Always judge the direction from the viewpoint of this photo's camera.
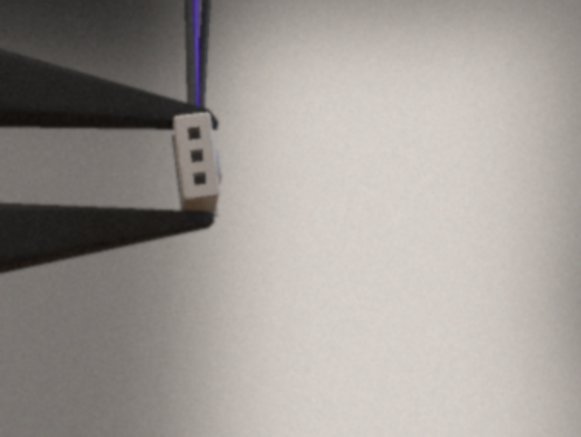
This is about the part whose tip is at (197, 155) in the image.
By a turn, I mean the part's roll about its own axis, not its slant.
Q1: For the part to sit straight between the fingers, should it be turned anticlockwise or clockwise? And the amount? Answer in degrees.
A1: clockwise, 9 degrees
